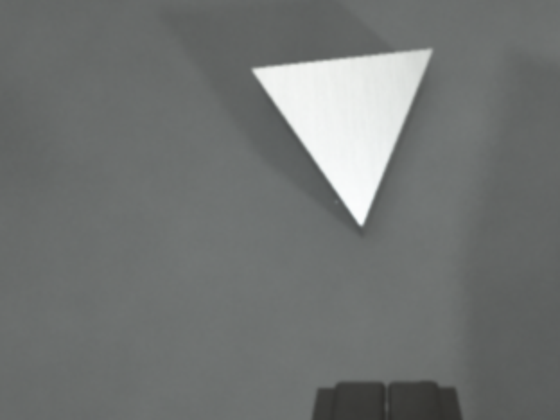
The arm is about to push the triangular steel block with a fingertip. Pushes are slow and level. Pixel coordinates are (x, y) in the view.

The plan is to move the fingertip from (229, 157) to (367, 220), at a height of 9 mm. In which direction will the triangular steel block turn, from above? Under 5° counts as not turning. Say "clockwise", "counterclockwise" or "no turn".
counterclockwise
